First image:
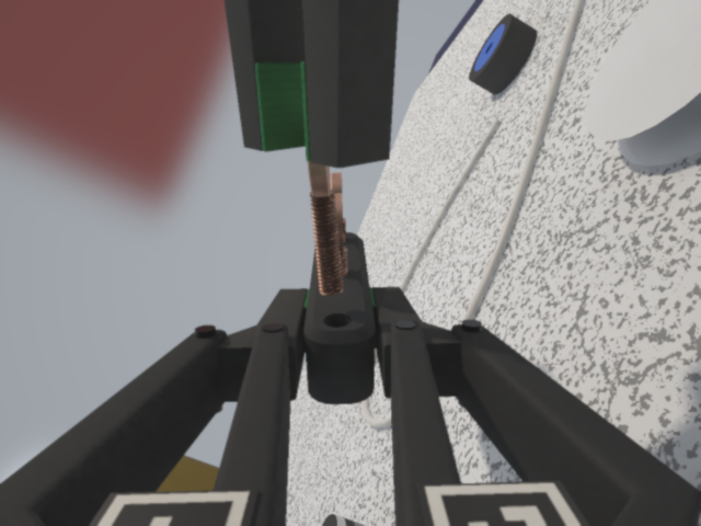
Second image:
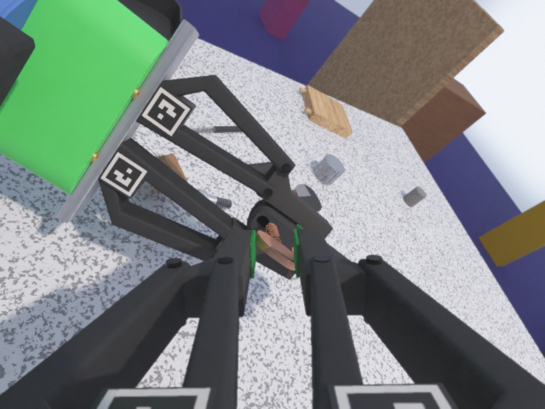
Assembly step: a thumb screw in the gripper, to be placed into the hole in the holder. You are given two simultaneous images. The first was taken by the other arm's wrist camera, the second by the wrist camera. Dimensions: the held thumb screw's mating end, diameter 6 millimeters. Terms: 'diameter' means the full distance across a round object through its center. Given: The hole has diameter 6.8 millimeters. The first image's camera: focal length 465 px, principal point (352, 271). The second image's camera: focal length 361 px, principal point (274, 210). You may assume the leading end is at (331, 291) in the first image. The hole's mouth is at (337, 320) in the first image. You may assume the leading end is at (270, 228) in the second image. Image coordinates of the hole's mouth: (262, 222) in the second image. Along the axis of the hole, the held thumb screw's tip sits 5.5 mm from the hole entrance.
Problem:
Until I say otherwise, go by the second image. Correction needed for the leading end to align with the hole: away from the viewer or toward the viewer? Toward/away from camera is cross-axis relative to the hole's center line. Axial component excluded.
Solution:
toward
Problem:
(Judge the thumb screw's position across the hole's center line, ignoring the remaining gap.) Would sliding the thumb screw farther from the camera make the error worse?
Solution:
Yes
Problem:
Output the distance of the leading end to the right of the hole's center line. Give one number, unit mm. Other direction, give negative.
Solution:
4.6
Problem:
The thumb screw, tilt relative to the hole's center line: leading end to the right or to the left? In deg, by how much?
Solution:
6 degrees left
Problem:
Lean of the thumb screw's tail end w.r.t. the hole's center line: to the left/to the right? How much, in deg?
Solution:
6 degrees right
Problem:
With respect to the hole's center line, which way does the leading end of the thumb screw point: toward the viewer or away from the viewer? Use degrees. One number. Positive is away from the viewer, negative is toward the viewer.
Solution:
1
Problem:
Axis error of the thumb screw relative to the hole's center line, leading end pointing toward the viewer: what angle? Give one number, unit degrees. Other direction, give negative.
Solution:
-1
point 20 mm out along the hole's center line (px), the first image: (335, 242)
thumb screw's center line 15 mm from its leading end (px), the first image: (325, 232)
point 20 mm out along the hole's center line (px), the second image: (260, 233)
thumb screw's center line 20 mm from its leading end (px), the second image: (274, 241)
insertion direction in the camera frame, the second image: [0.01, -0.23, 0.97]
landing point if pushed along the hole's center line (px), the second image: (271, 225)
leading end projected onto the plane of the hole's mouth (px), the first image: (332, 311)
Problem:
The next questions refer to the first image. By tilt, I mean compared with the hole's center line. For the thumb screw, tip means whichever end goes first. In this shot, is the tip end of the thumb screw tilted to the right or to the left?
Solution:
It's tilted to the right.
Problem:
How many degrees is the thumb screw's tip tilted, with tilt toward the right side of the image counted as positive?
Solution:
3°
